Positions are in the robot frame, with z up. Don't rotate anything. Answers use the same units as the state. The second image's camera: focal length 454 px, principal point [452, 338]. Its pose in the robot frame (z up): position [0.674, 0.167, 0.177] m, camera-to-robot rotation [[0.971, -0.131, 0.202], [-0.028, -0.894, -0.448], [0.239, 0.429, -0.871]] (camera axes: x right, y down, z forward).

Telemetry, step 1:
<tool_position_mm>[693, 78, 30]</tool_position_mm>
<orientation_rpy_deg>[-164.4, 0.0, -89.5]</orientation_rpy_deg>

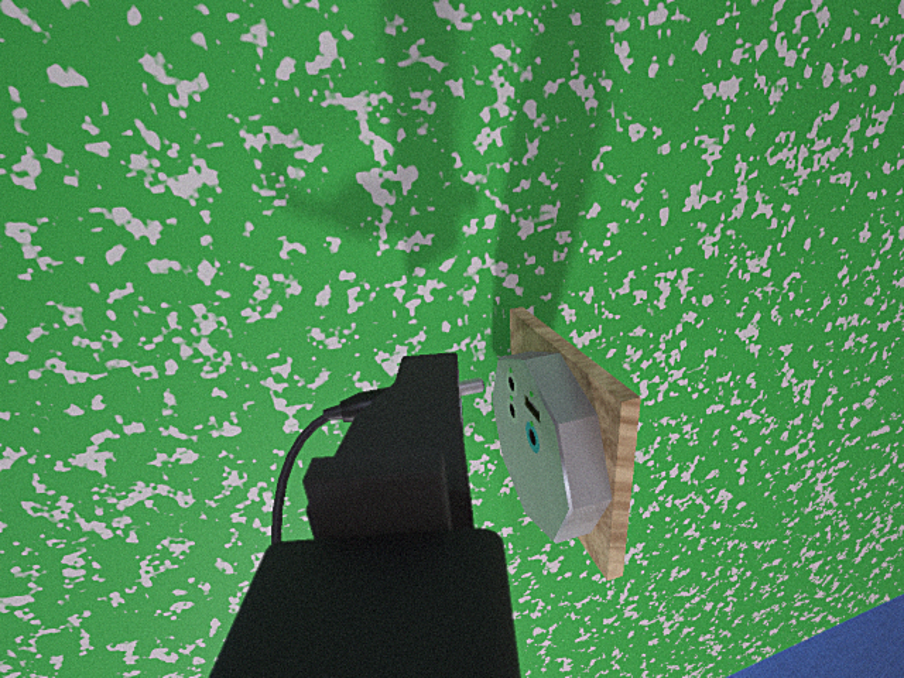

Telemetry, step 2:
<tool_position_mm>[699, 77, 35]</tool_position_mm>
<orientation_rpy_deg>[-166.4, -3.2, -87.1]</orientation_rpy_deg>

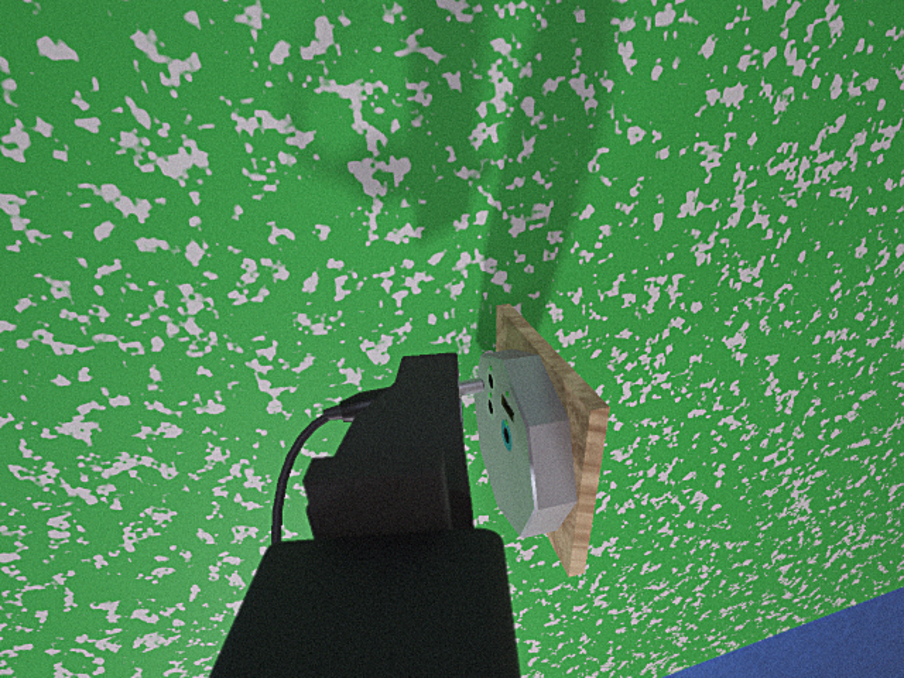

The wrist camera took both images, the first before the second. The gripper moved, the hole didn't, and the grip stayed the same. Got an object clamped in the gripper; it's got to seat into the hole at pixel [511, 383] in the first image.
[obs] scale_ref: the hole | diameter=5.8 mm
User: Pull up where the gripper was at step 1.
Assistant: [693, 78, 30]
